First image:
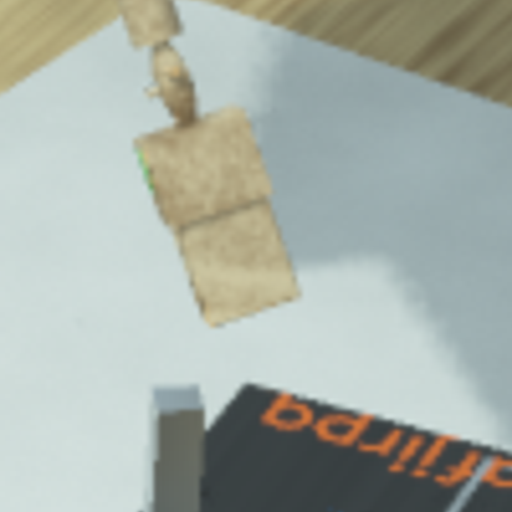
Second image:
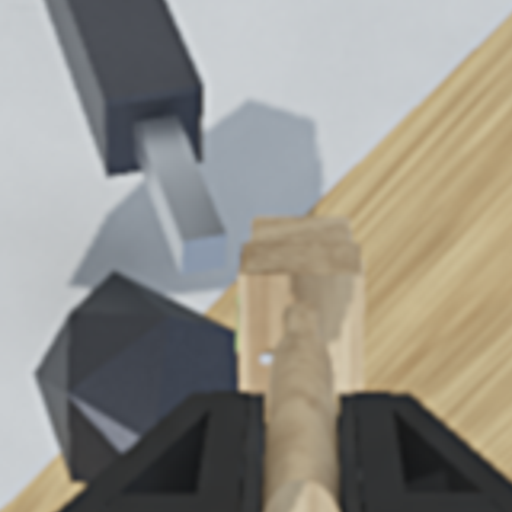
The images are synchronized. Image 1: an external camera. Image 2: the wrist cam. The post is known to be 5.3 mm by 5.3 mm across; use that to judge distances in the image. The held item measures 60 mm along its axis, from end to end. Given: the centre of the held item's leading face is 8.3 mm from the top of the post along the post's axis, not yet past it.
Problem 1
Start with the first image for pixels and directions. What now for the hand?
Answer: Swing the held item's rear end 23.0° right and 22.9° closer to the camera, pivoting on its leading end. Move the held item 7.5 mm left and 6.4 mm closer to the camera. Then slide it straight on.

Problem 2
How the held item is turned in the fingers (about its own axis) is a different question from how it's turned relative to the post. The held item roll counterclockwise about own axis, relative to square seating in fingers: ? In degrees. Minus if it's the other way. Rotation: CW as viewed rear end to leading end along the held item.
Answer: 0.0
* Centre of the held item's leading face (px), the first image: (252, 308)
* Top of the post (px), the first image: (177, 398)
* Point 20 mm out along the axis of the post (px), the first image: (187, 240)
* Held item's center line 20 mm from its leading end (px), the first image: (192, 137)
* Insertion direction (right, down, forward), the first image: [-0.11, 0.83, 0.55]
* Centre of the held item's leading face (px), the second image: (301, 261)
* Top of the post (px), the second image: (203, 254)
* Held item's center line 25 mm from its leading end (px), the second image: (301, 350)
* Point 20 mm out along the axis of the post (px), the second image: (255, 383)
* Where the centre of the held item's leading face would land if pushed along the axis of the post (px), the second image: (278, 211)
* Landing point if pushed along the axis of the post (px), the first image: (247, 373)
